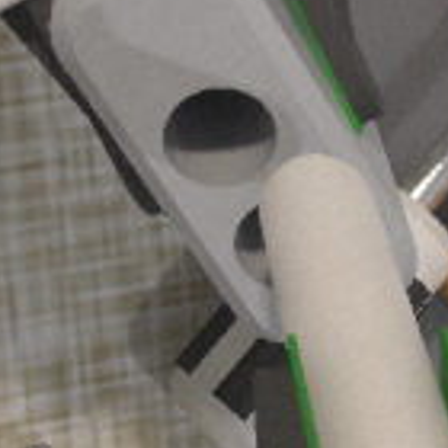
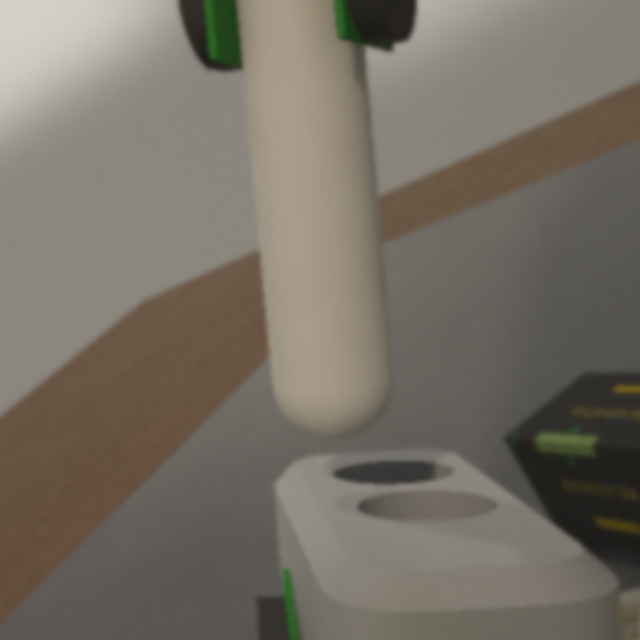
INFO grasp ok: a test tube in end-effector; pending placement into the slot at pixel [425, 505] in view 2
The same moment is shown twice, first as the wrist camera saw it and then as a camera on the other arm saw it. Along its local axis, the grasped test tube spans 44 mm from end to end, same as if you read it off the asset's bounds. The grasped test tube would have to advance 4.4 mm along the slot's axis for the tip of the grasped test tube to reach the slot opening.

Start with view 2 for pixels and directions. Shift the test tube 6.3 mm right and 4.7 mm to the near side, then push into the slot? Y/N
Yes. It's already straight, so go ahead.
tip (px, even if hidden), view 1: (309, 183)
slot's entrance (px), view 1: (219, 138)
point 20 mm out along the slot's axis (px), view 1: (235, 261)
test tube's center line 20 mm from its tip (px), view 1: (344, 312)
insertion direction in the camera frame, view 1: [0.07, -0.39, 0.92]
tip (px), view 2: (338, 439)
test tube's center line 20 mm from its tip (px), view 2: (315, 191)
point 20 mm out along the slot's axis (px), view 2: (408, 240)
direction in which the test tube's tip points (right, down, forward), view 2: [0.10, 0.99, 0.04]
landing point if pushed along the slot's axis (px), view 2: (342, 493)
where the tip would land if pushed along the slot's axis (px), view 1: (303, 159)
